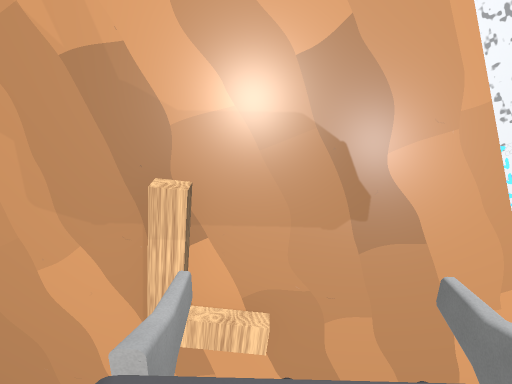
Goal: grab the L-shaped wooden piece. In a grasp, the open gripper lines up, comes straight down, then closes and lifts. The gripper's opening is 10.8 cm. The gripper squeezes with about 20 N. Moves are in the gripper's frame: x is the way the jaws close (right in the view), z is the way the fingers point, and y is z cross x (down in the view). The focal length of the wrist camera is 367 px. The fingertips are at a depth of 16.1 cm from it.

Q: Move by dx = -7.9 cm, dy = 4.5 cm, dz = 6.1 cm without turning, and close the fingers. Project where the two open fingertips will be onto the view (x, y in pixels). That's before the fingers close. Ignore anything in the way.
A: [89, 285] and [257, 289]

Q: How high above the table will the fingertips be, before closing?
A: 0.3 cm

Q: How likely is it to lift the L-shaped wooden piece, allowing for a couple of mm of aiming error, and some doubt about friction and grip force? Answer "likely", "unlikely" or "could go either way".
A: likely
